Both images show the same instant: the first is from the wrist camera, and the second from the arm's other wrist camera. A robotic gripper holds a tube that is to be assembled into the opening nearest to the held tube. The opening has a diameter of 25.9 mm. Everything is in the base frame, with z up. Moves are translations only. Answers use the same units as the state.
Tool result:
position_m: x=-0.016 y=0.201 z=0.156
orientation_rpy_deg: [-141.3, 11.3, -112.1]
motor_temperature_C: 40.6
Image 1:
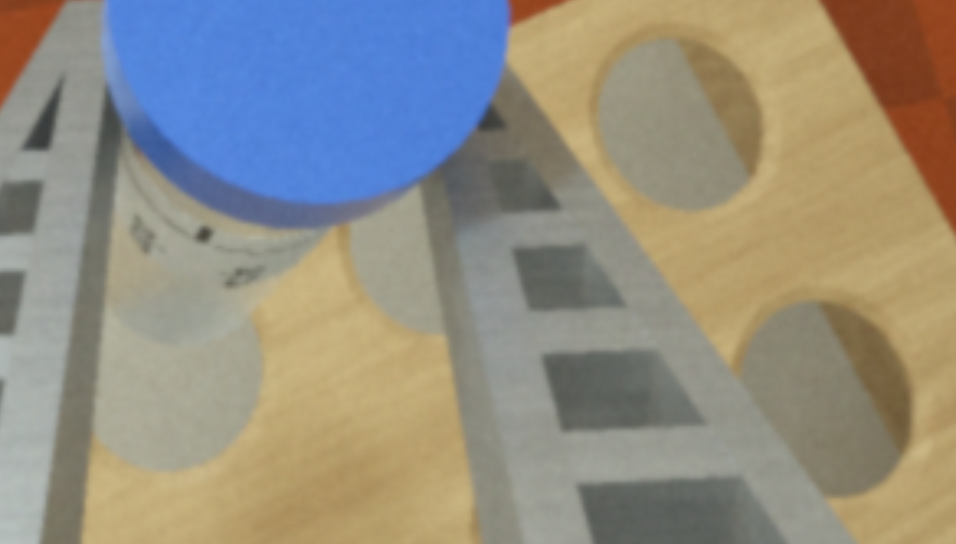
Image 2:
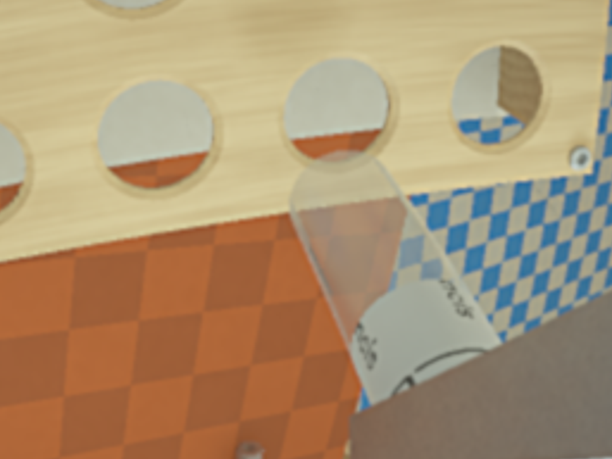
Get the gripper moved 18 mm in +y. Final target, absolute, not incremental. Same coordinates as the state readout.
x=-0.016 y=0.219 z=0.156
